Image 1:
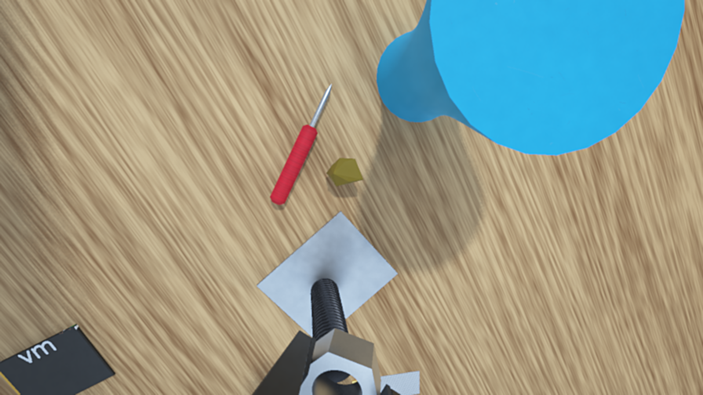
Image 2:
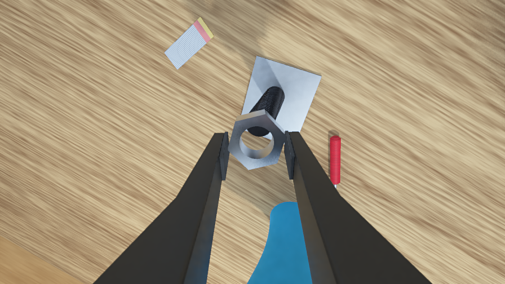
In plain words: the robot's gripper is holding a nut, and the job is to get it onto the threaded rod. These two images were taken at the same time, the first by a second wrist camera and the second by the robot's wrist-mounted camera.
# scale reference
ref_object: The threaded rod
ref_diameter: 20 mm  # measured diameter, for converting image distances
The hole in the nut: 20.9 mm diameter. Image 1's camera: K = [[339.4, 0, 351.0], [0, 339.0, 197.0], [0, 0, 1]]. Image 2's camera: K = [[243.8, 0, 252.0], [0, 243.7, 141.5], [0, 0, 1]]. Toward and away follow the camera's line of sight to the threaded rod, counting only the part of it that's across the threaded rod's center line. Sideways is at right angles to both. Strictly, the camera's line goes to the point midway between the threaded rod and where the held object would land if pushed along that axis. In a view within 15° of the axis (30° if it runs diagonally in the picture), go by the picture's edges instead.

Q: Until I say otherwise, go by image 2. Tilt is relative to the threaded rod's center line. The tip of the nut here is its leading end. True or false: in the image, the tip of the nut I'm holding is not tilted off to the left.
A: False

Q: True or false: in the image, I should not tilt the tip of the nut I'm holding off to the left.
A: True

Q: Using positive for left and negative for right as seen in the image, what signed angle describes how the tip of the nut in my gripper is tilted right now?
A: 7.5°

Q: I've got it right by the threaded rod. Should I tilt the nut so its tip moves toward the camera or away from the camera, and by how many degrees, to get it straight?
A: Tip toward the camera, 13.0°

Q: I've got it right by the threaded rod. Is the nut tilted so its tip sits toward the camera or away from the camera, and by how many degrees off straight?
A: Tip away from the camera, 13.0°

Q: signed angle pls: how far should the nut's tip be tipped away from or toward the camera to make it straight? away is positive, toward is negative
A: -13.0°

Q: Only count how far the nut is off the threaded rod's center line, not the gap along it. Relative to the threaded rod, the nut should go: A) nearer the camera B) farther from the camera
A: A

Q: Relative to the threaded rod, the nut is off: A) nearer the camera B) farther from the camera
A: B

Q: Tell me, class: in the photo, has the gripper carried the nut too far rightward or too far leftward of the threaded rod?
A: It has carried it too far rightward.
